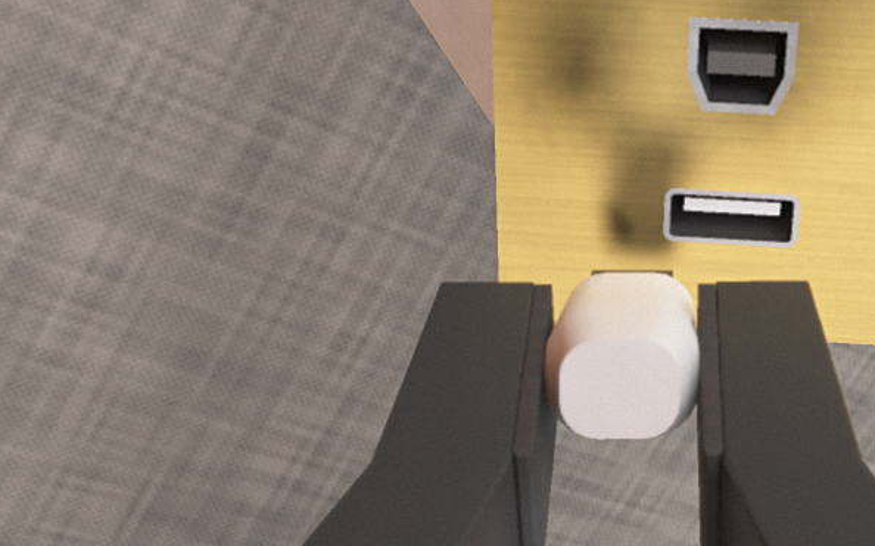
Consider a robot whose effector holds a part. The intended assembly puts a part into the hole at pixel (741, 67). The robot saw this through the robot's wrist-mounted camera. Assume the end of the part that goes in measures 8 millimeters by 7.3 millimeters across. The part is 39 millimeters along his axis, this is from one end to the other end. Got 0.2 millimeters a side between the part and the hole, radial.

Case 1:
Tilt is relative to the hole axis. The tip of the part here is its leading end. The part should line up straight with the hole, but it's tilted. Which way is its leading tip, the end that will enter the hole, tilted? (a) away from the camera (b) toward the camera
a
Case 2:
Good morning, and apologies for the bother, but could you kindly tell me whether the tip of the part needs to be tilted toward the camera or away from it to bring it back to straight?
Toward
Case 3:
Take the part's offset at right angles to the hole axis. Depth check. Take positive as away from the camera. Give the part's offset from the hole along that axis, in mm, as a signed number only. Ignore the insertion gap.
+24.0
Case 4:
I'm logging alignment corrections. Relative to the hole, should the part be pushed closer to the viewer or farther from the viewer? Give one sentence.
It should be pushed closer to the viewer.
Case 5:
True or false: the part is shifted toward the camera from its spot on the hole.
False
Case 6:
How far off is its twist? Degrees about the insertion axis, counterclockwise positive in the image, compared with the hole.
+3
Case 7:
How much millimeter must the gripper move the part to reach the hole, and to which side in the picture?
8.2 mm to the right
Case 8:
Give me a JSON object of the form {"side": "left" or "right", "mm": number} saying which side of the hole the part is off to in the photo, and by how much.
{"side": "left", "mm": 8.2}
